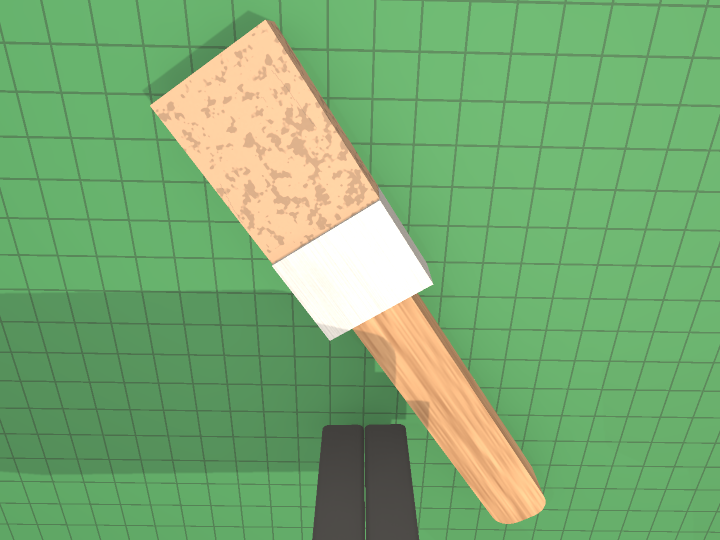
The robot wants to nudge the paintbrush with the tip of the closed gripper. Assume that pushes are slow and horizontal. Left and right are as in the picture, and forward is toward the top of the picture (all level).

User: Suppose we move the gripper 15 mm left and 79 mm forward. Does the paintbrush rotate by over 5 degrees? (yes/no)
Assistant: yes
